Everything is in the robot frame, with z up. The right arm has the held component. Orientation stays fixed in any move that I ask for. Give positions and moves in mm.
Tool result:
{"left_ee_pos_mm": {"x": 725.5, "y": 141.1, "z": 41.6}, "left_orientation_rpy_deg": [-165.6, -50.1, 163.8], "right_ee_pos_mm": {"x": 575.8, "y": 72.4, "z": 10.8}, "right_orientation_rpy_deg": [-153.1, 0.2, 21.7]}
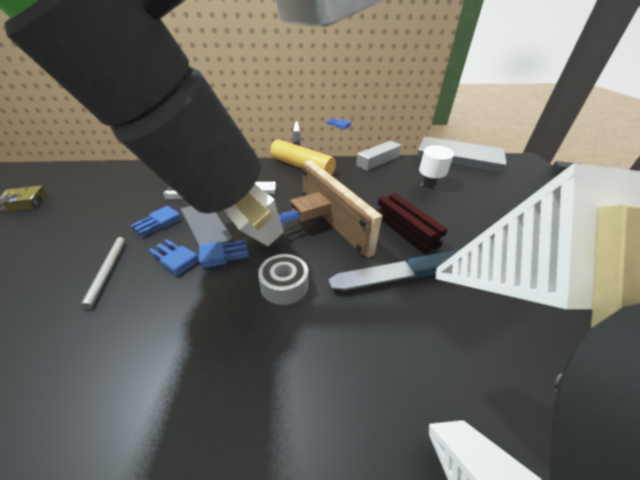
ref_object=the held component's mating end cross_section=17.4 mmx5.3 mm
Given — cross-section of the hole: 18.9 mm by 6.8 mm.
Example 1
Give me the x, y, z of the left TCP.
{"x": 725.5, "y": 141.1, "z": 41.6}

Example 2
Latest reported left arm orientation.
[-165.6, -50.1, 163.8]
